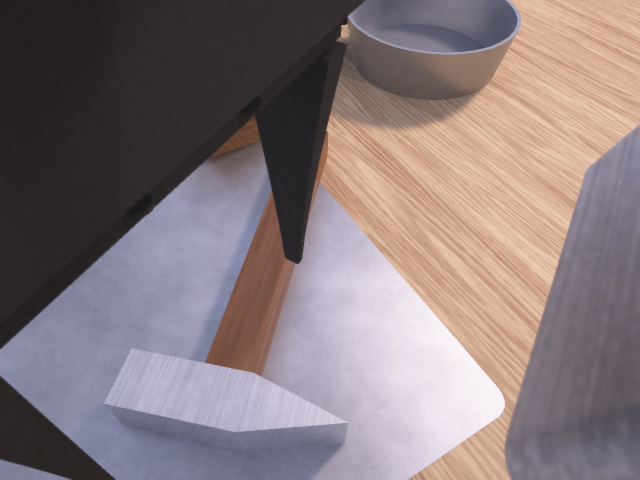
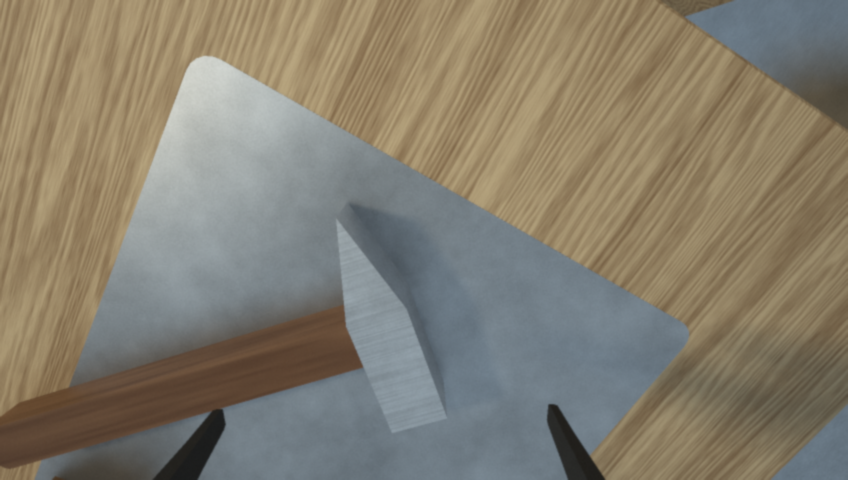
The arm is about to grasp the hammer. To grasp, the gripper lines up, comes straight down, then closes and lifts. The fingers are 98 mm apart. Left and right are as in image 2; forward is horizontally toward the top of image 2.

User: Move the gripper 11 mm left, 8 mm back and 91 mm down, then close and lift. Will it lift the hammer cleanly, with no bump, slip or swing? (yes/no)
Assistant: yes

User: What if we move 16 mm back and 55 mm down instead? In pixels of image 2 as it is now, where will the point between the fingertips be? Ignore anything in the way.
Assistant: (396, 355)

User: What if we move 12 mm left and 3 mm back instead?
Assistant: (347, 421)

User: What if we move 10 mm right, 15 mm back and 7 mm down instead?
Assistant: (421, 436)

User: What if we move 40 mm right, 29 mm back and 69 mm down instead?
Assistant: (480, 361)

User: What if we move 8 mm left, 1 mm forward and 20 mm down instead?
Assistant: (368, 372)

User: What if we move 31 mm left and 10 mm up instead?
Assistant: (274, 441)

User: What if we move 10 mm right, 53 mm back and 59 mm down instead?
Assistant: (420, 416)

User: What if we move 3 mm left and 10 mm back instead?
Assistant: (378, 440)
